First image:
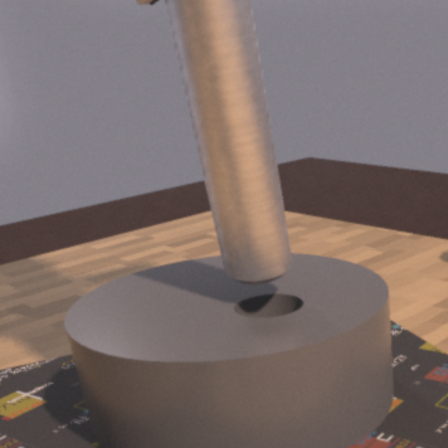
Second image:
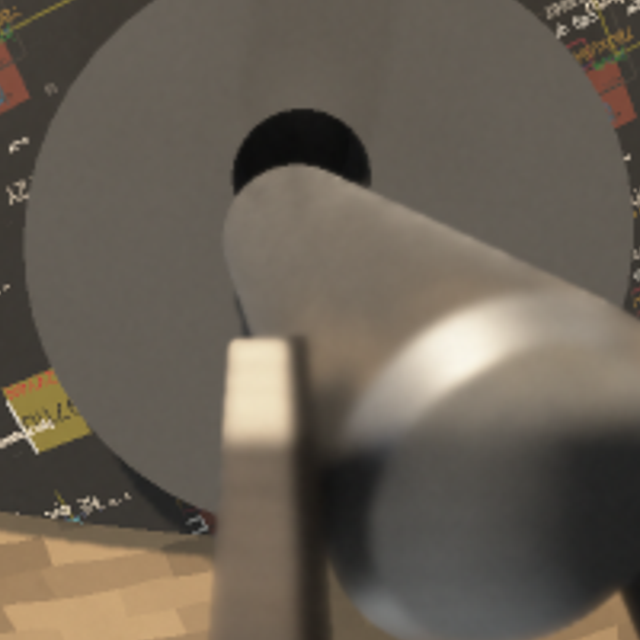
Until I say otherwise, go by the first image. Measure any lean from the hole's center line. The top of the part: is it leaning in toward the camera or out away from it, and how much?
In toward the camera, 7 degrees
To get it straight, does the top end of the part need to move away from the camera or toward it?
Away
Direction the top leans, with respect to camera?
Toward the camera.
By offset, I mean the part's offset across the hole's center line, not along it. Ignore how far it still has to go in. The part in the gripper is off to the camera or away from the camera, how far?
Away from the camera, 7.0 mm.
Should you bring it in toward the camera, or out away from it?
In toward the camera
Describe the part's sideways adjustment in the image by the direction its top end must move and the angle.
Right, 3°
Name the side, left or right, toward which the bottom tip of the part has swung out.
right
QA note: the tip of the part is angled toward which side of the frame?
Right
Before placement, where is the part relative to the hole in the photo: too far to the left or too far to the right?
It's too far to the left.
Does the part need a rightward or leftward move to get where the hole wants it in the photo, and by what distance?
Rightward, 1.5 mm
